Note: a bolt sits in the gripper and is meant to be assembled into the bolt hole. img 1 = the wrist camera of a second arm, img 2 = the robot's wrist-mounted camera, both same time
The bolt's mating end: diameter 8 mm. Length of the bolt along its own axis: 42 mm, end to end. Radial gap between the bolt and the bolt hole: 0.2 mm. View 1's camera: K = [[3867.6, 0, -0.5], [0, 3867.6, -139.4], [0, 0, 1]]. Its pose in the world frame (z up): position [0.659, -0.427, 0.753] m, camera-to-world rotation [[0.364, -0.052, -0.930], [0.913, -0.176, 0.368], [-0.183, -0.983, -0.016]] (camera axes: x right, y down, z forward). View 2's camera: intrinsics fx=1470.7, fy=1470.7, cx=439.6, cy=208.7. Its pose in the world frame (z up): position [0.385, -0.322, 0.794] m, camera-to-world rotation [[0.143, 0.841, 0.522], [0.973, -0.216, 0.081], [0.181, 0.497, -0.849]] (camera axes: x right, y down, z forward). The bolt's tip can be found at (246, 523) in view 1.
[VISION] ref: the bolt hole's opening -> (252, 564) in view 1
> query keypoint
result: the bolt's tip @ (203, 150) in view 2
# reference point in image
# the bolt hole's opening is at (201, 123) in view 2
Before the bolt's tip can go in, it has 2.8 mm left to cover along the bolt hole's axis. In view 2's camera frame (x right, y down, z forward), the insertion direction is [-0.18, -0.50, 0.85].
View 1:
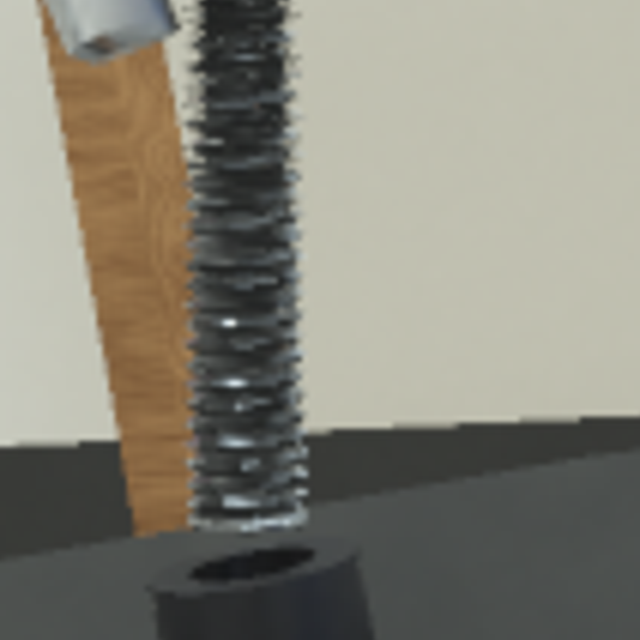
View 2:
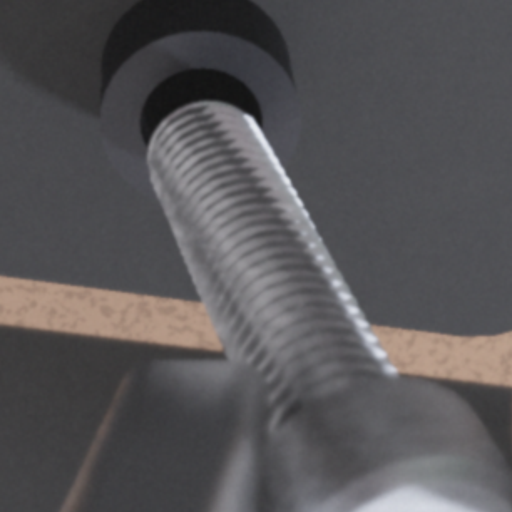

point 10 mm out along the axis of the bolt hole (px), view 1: (224, 412)

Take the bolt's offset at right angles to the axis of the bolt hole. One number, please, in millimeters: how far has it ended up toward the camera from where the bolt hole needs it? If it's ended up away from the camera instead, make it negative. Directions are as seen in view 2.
-0.7 mm

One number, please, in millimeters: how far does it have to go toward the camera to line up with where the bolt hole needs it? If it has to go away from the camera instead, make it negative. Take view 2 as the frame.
+0.7 mm
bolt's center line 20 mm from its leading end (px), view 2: (281, 310)

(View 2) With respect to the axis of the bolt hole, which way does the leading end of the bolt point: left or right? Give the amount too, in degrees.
10° left

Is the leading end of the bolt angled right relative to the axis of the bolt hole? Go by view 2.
no
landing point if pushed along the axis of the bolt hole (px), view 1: (254, 566)
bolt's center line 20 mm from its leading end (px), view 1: (243, 212)
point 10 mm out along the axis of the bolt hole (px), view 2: (208, 194)
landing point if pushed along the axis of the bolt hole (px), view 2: (201, 132)

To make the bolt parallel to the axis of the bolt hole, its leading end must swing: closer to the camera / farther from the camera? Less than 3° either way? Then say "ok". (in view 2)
ok

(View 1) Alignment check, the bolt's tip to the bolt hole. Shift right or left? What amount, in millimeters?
0.1 mm left
